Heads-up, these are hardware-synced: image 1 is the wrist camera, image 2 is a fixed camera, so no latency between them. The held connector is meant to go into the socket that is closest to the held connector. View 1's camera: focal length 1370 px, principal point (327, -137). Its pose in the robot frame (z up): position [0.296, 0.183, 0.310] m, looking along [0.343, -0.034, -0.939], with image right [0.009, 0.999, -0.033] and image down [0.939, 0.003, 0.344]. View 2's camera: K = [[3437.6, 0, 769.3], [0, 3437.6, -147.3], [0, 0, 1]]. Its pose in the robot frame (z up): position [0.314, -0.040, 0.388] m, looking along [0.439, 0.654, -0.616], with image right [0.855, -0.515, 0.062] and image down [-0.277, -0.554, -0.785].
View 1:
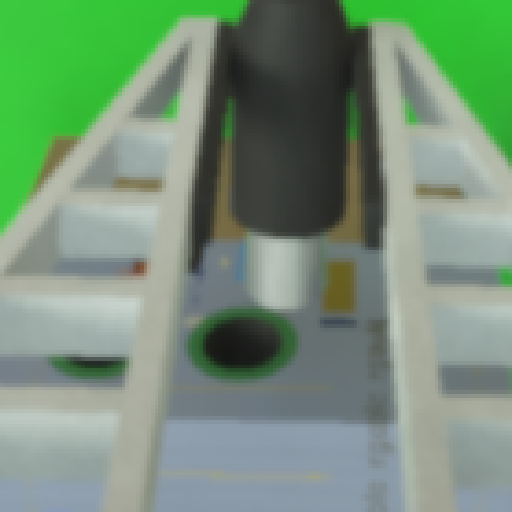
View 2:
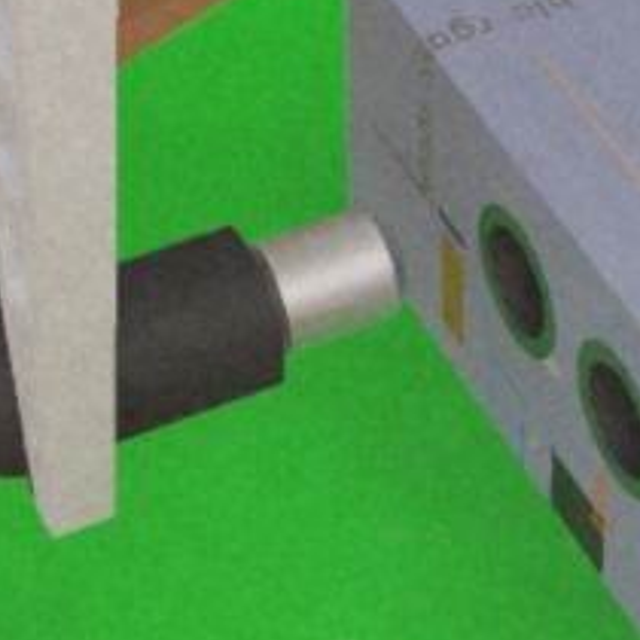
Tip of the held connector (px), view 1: (285, 294)
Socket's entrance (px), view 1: (242, 343)
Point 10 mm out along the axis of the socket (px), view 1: (240, 284)
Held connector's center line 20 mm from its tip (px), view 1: (289, 166)
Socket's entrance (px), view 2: (516, 281)
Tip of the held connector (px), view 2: (391, 257)
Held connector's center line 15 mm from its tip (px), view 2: (243, 308)
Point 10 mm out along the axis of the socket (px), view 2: (422, 317)
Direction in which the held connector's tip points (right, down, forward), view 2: [0.88, -0.27, 0.39]
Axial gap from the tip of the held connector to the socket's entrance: 10.1 mm
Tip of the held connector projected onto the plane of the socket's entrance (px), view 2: (486, 223)
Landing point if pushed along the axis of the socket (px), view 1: (286, 354)

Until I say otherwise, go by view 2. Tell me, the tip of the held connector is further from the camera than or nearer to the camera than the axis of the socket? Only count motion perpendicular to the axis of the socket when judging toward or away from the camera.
Further

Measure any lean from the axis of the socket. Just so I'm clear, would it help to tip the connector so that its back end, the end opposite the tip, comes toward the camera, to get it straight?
Yes

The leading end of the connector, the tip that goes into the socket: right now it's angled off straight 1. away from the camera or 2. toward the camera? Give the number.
2

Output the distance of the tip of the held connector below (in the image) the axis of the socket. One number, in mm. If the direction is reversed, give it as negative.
-6.3

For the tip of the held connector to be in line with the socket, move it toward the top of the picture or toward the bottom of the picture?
Down

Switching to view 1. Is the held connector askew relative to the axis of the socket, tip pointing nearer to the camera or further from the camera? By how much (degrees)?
1.3° nearer

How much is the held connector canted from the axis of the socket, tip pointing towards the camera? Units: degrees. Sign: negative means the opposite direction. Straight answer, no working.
+1.3
